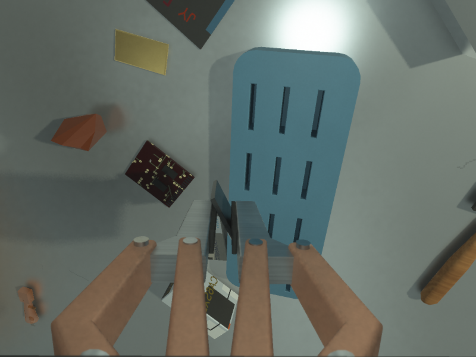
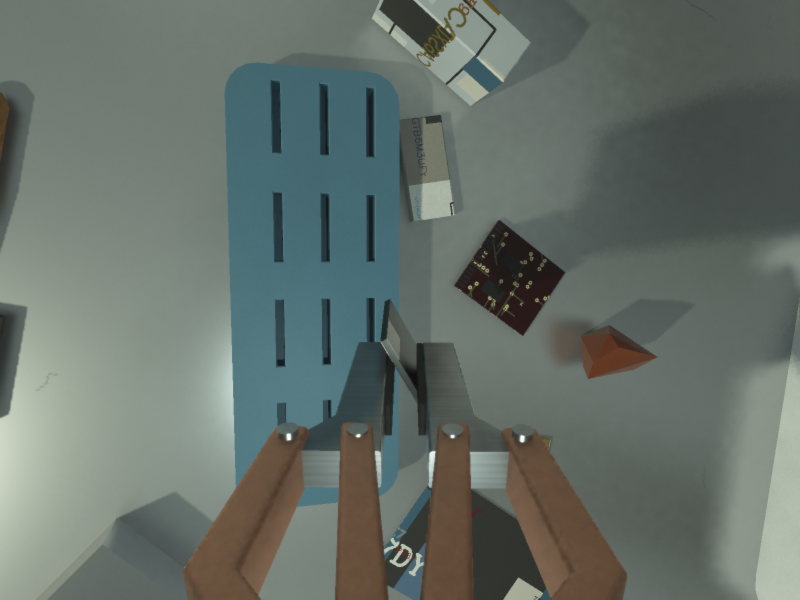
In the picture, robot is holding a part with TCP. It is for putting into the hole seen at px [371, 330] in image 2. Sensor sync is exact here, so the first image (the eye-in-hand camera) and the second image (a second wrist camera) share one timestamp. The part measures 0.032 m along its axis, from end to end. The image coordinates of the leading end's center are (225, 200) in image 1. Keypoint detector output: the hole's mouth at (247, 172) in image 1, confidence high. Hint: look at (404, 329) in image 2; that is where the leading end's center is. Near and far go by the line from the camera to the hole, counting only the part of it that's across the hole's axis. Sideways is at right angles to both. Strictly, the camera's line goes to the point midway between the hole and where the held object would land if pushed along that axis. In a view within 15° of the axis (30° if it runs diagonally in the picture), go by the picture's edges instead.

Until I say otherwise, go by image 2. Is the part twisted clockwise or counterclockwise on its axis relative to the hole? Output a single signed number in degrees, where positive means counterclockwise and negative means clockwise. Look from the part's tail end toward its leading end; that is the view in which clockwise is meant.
+30

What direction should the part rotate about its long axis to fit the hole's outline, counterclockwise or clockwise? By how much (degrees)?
30° clockwise

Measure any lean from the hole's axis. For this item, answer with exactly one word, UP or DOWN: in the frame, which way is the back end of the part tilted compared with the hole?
DOWN

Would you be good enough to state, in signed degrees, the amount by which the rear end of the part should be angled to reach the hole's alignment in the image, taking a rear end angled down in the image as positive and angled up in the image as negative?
-15°

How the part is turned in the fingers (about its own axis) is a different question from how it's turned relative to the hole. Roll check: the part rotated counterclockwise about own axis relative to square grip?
Yes

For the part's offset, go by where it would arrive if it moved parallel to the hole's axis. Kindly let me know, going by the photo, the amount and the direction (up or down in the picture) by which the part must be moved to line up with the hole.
Down, 4.1 mm

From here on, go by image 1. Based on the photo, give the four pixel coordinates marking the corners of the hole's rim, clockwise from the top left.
(246, 153), (251, 153), (248, 191), (244, 190)

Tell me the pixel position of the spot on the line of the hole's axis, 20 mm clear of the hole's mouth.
(240, 189)

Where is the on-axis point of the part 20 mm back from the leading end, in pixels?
(225, 213)

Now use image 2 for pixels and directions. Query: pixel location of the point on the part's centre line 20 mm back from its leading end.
(403, 355)

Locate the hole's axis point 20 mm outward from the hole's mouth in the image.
(381, 338)

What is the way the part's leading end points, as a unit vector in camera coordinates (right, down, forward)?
[0.01, -0.35, 0.94]

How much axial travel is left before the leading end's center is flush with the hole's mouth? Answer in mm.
26.2 mm

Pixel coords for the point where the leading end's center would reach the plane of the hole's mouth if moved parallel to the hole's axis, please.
(387, 319)

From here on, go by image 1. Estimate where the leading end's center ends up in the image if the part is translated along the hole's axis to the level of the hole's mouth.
(236, 177)
